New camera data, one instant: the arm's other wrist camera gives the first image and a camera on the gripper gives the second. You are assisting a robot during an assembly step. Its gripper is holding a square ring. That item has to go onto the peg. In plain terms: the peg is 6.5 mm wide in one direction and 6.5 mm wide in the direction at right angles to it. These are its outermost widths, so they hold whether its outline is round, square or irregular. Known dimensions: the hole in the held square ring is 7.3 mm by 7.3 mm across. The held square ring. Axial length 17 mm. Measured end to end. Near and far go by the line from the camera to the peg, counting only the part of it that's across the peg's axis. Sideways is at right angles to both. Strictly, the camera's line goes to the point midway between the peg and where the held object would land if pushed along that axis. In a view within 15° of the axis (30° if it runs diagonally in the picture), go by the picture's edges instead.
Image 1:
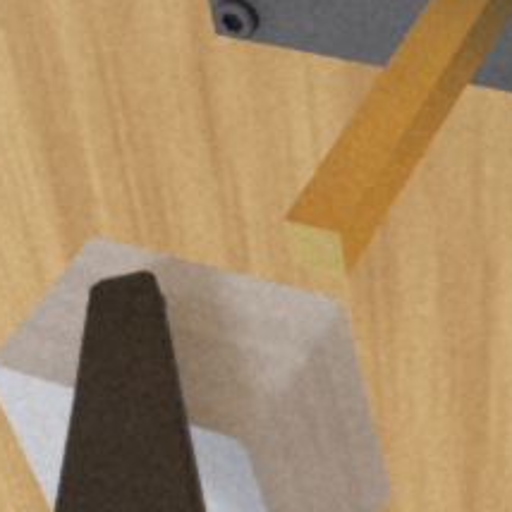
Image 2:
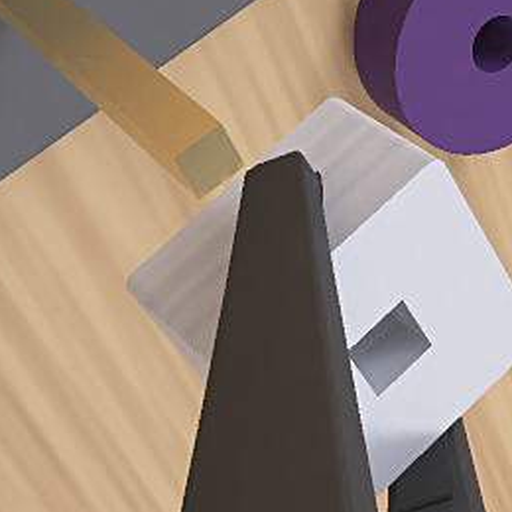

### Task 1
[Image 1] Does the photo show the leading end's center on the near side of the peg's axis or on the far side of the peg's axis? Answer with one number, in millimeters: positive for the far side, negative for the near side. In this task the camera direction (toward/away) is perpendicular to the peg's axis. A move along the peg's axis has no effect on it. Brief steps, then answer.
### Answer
Image 1: leading end at (243, 368), peg at (314, 249)
Image 2: leading end at (292, 273), peg at (210, 162)
Let g be the gap along the axis, d the offset away from image 1's camera, and s the offset to the right in image 1
s ≈ 0.4 mm
In image 1 it looks 13.2 mm out along the axis: 0.79 g + 0.61 d = 13.2
In image 2 it looks 13.6 mm out along the axis: 0.6 g - 0.57 d - 0.56 s = 13.6
Solving: g = 19.5 mm, d = -3.7 mm
Final answer: -3.7

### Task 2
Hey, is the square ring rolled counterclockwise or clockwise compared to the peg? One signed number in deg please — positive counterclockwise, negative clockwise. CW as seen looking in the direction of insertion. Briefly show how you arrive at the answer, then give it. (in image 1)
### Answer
Across its leading end, its midline runs from (126, 335) to (370, 404)
Matched to the peg, that would run from (123, 328) to (371, 411)
So it's rolled about 4° counterclockwise
Final answer: 4

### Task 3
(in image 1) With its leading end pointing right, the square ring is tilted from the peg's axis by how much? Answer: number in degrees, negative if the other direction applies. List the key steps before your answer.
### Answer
Leading end at (243, 368)
10 mm back along its center line: (189, 443)
If it were straight, that would be at (194, 445)
The difference has a component of 5.0 px left
At about 10.85 px/mm, that's 5.0 / 10.85 = 0.5 mm
Its tail end leans asin(0.5 / 10) = 3° that way, so its leading end points right
Final answer: 3
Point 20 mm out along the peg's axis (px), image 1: (226, 387)
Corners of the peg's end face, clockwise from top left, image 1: (282, 220), (339, 233), (346, 278), (291, 264)
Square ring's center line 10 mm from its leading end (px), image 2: (347, 315)
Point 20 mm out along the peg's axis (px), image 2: (300, 241)
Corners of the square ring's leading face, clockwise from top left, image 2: (119, 281), (334, 90), (441, 267), (254, 443)
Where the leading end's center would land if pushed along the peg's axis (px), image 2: (205, 194)
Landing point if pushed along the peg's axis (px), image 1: (330, 232)
